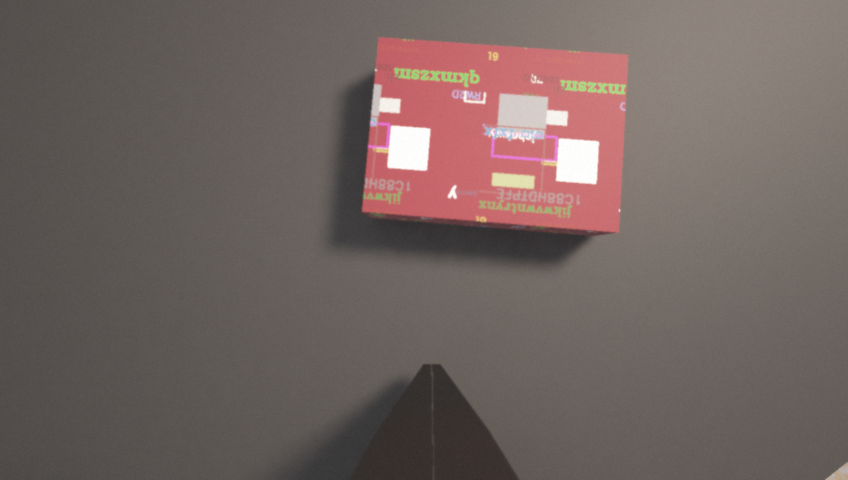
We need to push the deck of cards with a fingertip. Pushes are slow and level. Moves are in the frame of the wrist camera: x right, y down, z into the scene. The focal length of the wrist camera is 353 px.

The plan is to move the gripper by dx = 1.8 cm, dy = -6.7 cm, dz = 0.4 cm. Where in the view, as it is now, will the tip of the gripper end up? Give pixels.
(482, 177)

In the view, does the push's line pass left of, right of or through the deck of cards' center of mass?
Through it

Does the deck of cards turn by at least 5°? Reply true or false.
false
